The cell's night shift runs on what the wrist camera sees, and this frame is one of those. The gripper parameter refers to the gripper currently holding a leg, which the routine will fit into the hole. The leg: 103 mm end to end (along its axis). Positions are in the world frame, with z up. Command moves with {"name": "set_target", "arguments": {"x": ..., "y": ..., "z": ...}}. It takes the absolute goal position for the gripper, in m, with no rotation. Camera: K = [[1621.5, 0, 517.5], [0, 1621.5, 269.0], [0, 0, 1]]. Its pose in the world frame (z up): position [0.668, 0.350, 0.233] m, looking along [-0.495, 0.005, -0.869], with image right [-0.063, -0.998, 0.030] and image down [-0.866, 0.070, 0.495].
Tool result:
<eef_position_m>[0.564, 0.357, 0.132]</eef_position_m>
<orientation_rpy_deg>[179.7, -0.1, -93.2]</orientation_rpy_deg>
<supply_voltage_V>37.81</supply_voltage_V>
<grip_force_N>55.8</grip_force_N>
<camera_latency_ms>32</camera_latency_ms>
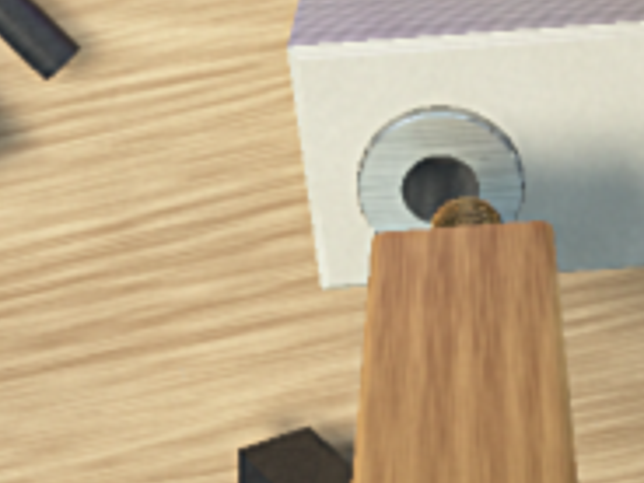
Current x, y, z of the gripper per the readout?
[0.564, 0.357, 0.132]

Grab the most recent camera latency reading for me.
32 ms

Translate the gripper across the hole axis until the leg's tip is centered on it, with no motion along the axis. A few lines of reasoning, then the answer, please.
Now at [0.564, 0.357, 0.132]
Move by [0.000, 0.004, 0.000]
x: 0.564 + 0.000 = 0.564
y: 0.357 + 0.004 = 0.361
z: 0.132 + 0.000 = 0.132
Answer: {"name": "set_target", "arguments": {"x": 0.564, "y": 0.361, "z": 0.132}}
